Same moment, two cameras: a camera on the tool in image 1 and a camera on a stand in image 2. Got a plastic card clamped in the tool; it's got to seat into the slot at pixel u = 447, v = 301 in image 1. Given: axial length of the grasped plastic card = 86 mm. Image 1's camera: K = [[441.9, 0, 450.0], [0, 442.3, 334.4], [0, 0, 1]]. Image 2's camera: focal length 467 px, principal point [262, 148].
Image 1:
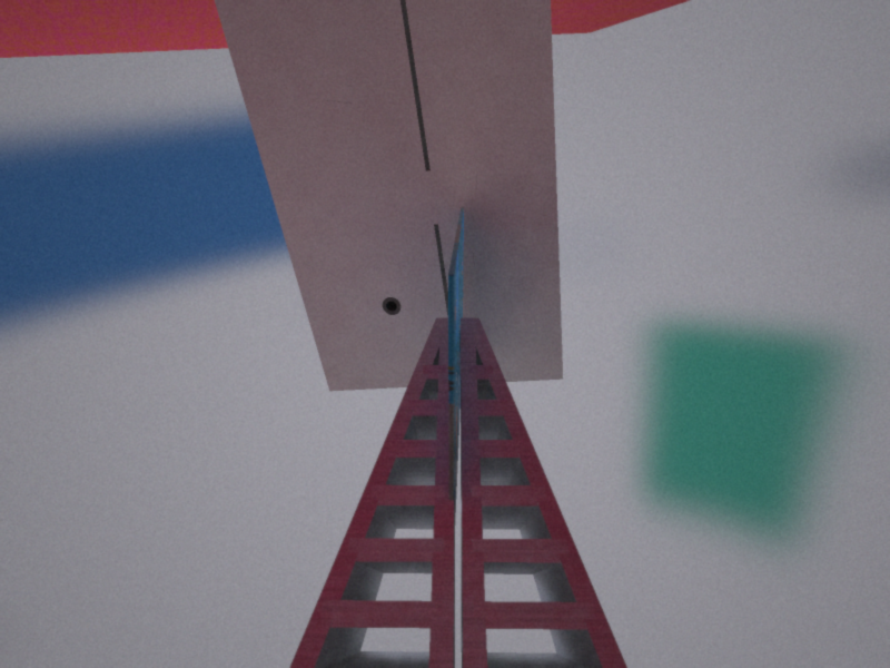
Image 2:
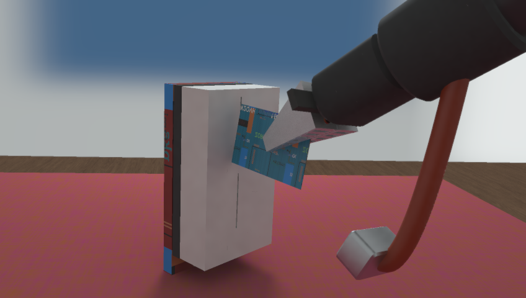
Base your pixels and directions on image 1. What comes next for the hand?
Swing the plastic card's tail end 3° left and 5° farther from the camera, pivoting on its tip. Roll it 7° counterclockwise, as seen from its tail end. Move the plastic card 3 mm left and 7 mm farther from the camera. Then guide it straight in.
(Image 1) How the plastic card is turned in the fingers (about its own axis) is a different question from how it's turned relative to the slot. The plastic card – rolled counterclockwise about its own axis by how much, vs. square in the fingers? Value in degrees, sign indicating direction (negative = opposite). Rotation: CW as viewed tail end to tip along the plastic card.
0
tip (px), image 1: [461, 287]
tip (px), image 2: [236, 133]
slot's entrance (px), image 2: [240, 126]
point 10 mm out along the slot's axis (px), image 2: [248, 128]
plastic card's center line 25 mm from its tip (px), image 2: [255, 139]
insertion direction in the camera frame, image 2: [-0.74, -0.17, 0.65]
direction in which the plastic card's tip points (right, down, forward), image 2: [-0.68, -0.23, 0.70]
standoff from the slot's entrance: 2 mm
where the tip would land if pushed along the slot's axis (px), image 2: [235, 133]
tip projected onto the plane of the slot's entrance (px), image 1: [462, 285]
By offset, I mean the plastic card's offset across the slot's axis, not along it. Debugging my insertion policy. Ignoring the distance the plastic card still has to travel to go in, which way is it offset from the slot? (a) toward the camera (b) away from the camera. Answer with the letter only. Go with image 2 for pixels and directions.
a
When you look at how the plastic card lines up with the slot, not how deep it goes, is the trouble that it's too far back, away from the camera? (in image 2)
No
